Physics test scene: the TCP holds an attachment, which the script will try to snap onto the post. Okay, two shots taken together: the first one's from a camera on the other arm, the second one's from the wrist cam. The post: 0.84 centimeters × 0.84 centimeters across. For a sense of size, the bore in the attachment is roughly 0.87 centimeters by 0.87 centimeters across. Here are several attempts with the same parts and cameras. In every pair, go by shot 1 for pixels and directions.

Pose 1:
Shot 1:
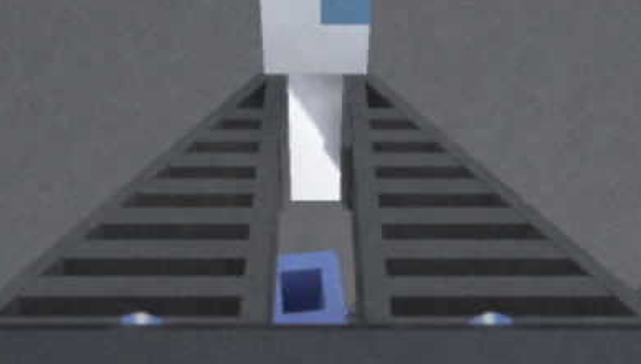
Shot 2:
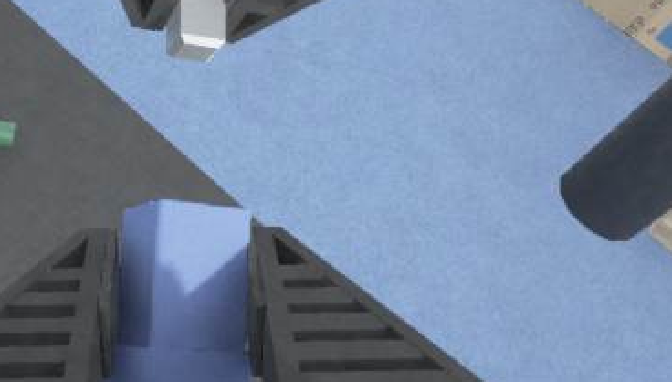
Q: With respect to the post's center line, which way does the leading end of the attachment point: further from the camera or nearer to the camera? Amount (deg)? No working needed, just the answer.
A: 7° nearer
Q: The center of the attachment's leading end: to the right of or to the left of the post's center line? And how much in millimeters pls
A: 3 mm left
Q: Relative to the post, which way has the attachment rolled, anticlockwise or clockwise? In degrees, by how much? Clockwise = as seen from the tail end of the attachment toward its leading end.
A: 6° clockwise
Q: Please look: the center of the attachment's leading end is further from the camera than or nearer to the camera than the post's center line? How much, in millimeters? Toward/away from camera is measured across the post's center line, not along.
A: 2 mm nearer
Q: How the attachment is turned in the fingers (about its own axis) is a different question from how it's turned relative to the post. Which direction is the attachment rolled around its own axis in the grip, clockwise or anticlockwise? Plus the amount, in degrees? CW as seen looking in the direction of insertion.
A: 25° clockwise
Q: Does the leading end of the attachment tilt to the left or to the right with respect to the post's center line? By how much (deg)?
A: 1° right
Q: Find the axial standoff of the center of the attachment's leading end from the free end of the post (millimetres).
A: 30

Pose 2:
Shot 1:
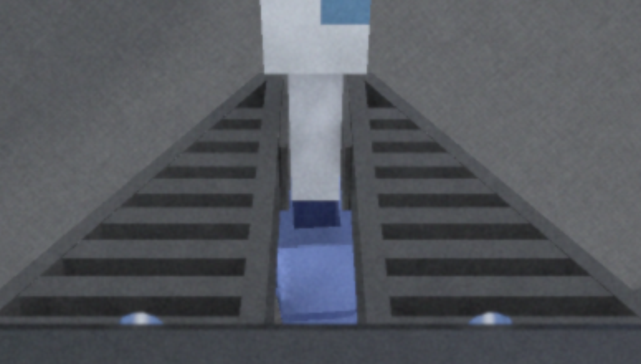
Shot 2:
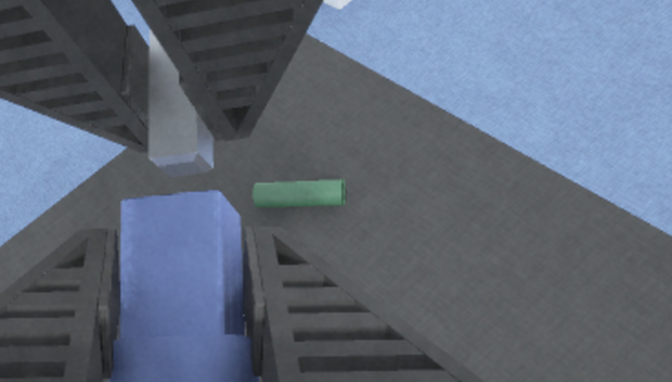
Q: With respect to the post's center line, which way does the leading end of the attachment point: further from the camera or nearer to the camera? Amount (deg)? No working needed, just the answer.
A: 0°
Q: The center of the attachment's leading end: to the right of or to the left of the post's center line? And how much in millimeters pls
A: 0 mm
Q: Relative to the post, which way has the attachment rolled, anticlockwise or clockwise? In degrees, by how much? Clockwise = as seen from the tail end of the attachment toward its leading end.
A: 4° clockwise
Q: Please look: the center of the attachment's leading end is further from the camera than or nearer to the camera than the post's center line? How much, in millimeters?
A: 0 mm
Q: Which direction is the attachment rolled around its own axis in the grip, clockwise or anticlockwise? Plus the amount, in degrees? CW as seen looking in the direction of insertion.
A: 16° anticlockwise
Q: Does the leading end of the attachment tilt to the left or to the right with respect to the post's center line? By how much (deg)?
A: 0°
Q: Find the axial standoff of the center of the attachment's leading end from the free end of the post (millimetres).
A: 7

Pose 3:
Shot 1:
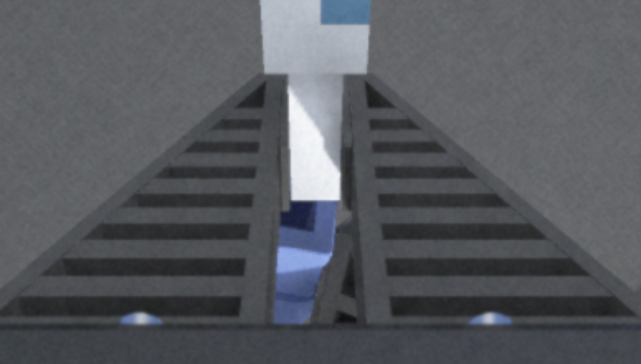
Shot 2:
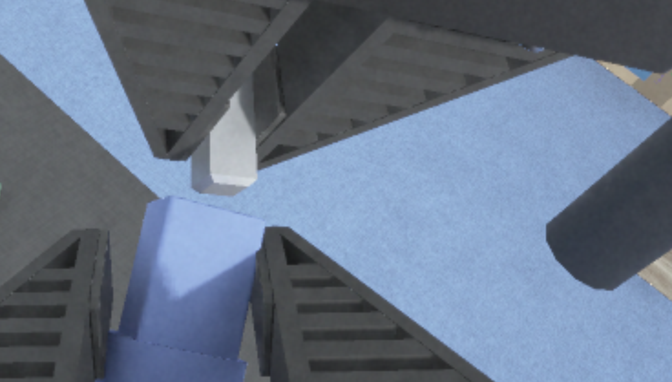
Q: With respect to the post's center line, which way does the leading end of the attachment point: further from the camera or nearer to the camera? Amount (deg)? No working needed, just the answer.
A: 13° nearer
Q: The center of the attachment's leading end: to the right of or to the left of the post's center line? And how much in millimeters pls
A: 4 mm left
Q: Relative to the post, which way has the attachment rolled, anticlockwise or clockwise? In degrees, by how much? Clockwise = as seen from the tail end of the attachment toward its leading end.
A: 5° anticlockwise
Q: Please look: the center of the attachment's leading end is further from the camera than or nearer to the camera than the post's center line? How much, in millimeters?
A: 1 mm nearer
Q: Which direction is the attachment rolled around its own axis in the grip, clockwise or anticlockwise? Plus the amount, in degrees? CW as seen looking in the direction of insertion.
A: 15° clockwise
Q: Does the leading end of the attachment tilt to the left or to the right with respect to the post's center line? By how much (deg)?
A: 9° right
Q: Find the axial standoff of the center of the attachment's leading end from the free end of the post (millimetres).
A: 4
